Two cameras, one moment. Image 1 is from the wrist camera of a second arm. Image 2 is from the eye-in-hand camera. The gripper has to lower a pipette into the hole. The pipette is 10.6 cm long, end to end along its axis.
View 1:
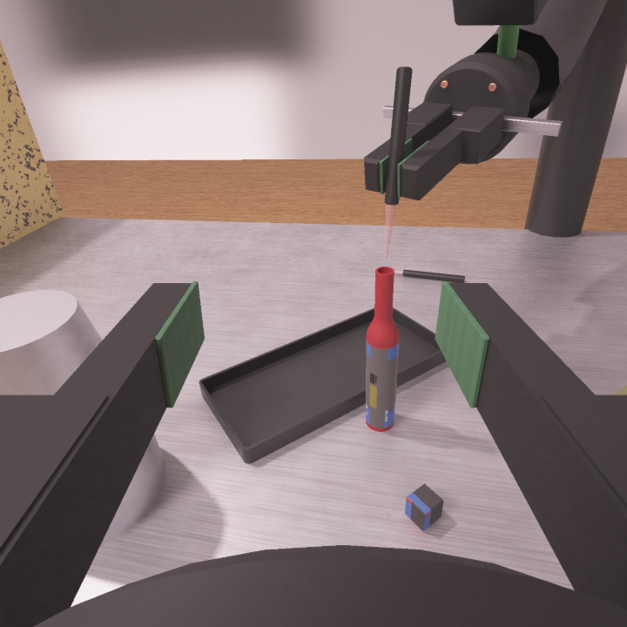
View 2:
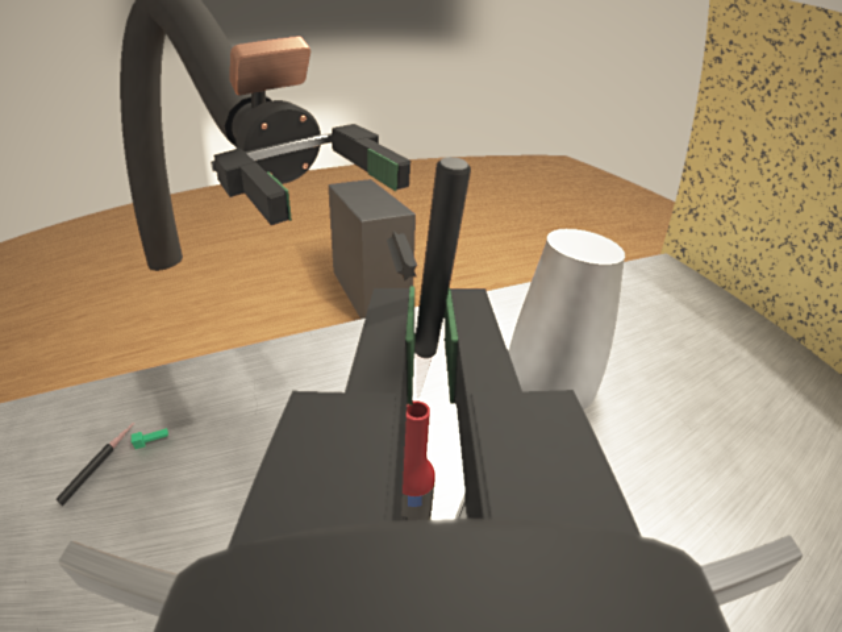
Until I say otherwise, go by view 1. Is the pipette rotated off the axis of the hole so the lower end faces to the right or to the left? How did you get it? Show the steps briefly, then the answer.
Lower end at (386, 257)
50 mm back along its center line: (394, 174)
If it were straight, that would be at (388, 177)
The difference has a component of 5.4 px to the right
At about 1.74 px/mm, that's 5.4 / 1.74 = 3.1 mm
Its top leans asin(3.1 / 50) = 4° that way, so its lower end points to the left
=> Left

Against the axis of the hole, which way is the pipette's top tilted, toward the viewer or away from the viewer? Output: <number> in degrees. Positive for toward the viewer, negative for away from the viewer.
-13
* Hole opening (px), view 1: (384, 270)
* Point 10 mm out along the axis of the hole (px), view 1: (385, 256)
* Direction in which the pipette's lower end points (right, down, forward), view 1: [-0.04, 0.94, 0.34]
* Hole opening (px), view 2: (417, 409)
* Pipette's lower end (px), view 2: (417, 398)
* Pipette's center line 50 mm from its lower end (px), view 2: (430, 318)
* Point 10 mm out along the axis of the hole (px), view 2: (417, 393)
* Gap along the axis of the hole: 8.7 mm
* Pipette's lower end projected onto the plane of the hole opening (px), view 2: (417, 412)
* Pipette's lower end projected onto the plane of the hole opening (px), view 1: (385, 269)

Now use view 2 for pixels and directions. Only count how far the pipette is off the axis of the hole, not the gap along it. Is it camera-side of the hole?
Yes.

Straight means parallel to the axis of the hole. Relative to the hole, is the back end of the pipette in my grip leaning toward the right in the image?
Yes

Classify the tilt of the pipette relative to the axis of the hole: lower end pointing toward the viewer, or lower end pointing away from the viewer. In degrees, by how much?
Away, 13°
